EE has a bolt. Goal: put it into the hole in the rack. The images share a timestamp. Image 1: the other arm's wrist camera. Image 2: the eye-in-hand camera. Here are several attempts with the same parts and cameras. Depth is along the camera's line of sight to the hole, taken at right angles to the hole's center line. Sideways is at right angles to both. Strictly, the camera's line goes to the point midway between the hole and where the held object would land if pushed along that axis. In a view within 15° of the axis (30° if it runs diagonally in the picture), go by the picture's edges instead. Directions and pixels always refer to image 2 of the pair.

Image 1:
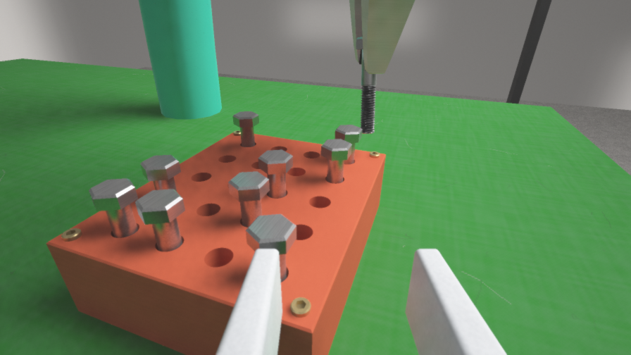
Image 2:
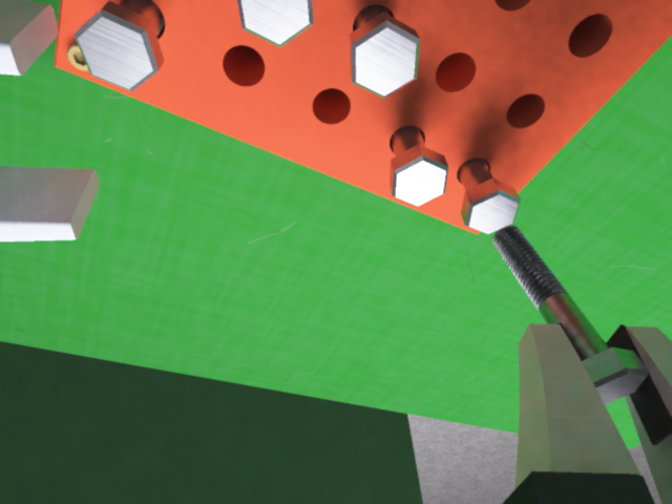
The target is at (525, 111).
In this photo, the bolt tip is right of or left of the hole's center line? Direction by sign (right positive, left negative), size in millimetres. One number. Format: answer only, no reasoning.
-18.8
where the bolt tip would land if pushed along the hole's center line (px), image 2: (491, 206)

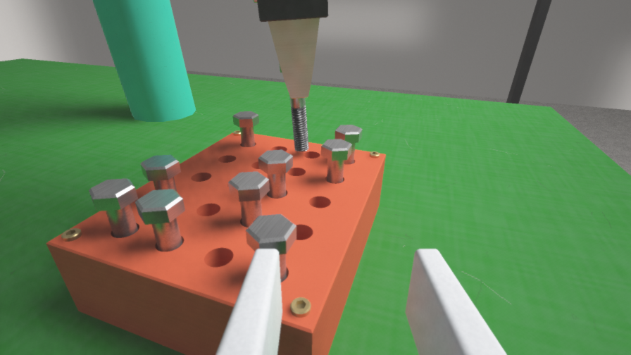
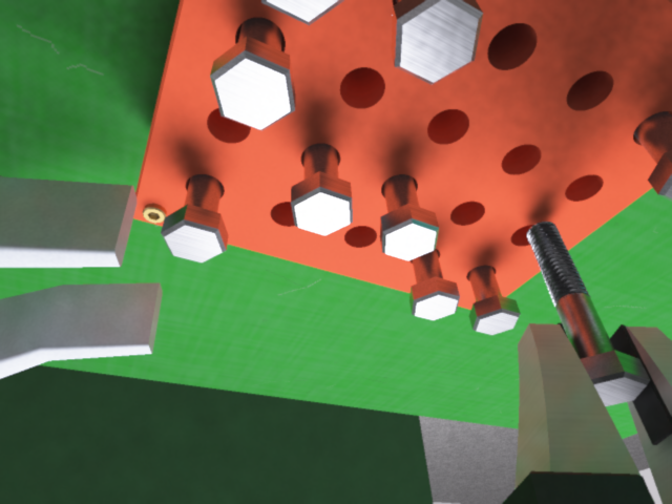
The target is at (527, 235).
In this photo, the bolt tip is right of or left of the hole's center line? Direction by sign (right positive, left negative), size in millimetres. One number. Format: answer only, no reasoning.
+3.8
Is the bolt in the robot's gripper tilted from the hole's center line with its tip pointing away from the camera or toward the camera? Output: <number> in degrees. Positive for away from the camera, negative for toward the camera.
+6
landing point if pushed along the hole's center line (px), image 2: (537, 222)

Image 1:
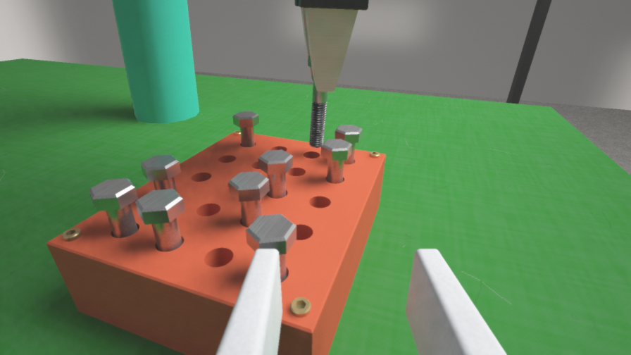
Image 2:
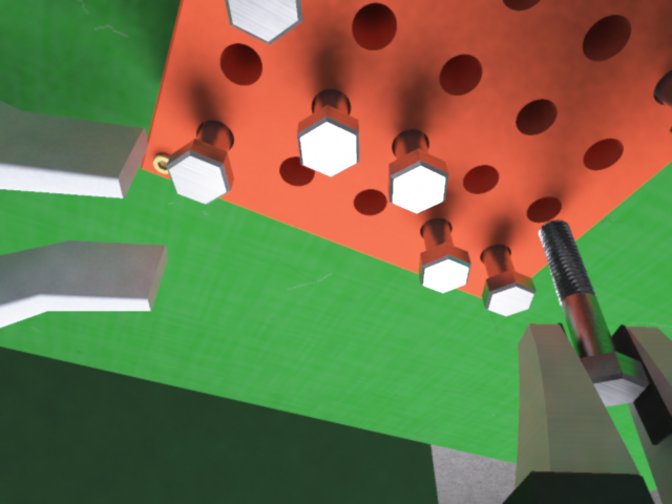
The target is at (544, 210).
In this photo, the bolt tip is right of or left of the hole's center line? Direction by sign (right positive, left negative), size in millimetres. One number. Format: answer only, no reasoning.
+0.1
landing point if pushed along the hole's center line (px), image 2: (547, 217)
